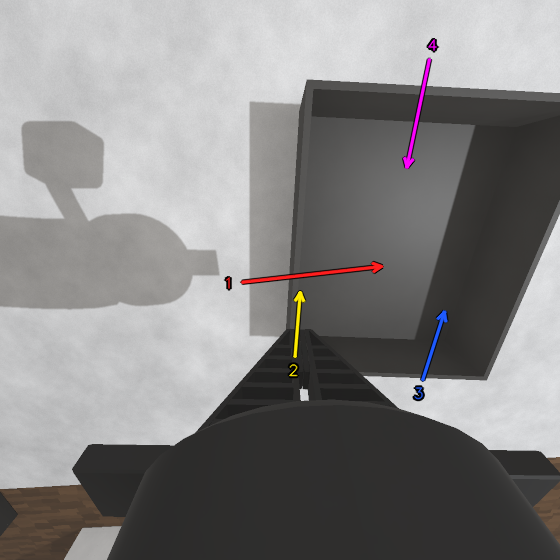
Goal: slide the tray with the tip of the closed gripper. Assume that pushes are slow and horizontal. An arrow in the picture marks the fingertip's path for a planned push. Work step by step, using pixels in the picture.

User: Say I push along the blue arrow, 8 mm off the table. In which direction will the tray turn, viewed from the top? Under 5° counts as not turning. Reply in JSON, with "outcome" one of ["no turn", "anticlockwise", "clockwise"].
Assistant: Center of mass: (393, 250)
Path: (422, 379) to (444, 312)
Looking along the push, its line passes 67 mm right of the center of mass.
Pushing on the right turns it counterclockwise.
Answer: {"outcome": "anticlockwise"}
